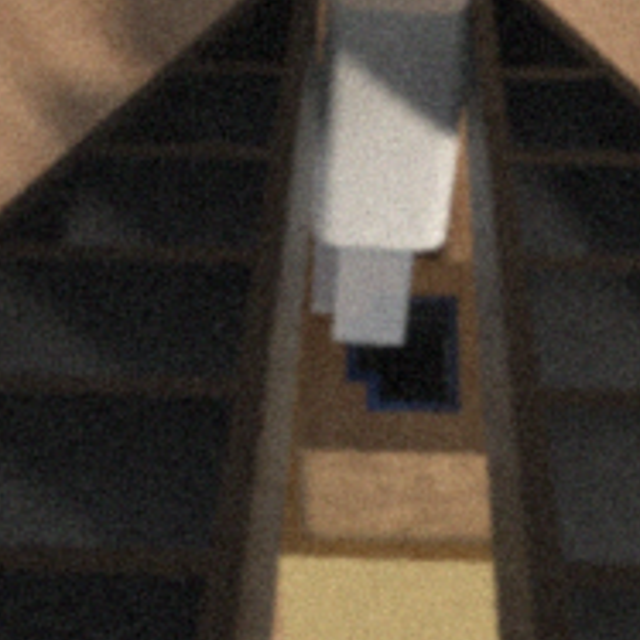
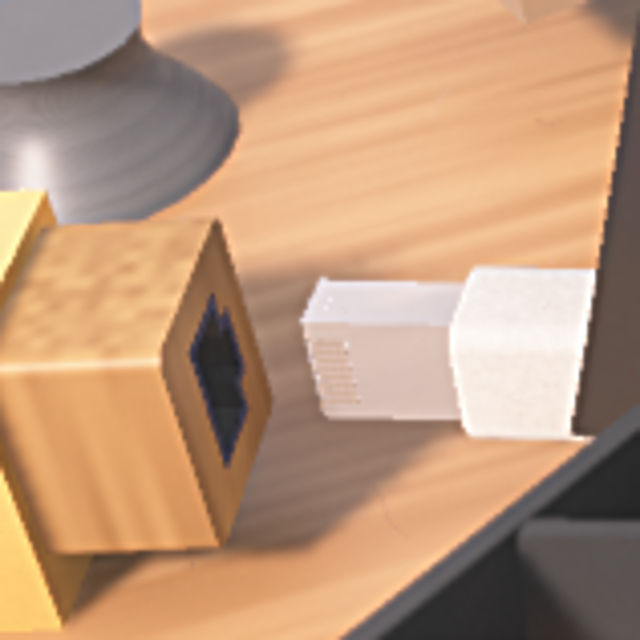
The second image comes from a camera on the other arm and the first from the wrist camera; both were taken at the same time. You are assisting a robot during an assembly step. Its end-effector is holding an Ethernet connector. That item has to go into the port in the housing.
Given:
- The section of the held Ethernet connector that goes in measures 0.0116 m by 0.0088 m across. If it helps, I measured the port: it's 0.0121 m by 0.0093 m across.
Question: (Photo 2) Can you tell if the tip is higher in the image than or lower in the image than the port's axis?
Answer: higher
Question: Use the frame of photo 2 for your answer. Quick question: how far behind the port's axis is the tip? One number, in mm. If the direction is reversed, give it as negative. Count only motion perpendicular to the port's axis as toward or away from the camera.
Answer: 3.7
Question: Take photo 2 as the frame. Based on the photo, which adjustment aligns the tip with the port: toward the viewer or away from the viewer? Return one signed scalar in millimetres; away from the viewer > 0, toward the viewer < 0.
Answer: -3.7
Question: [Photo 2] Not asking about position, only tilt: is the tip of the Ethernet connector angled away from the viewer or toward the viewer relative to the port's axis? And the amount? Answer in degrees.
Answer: away, 1 degree
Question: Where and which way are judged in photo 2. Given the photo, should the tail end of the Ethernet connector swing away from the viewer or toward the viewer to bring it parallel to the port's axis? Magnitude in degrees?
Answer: away, 1 degree
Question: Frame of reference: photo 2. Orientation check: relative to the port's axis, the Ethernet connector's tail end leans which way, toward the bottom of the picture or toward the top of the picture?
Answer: down
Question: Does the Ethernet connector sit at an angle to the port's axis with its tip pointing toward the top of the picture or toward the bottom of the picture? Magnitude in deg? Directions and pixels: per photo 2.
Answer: up, 4 degrees
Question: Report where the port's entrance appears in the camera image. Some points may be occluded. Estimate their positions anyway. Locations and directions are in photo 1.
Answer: [413, 351]
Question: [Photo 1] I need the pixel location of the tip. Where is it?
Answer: [368, 296]
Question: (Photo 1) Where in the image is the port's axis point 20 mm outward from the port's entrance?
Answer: [417, 228]
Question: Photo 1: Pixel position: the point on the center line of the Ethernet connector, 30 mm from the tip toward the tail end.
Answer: [390, 79]
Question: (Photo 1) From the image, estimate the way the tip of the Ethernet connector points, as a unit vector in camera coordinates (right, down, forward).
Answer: [-0.03, 0.75, 0.66]
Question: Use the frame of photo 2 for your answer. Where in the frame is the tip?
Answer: [320, 348]
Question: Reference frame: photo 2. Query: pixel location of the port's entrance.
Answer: [219, 381]
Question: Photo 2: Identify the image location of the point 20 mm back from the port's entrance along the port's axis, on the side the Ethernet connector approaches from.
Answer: [422, 372]
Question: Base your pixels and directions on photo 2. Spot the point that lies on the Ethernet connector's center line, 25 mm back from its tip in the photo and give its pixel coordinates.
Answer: [572, 355]
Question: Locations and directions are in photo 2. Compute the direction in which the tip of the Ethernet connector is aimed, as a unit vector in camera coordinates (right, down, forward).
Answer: [-0.99, -0.03, 0.13]
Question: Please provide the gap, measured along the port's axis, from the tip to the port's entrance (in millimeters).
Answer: 9.0 mm
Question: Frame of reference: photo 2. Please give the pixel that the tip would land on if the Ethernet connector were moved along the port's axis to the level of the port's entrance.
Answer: [230, 352]
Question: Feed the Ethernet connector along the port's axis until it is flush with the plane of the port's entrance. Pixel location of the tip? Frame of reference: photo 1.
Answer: [368, 349]
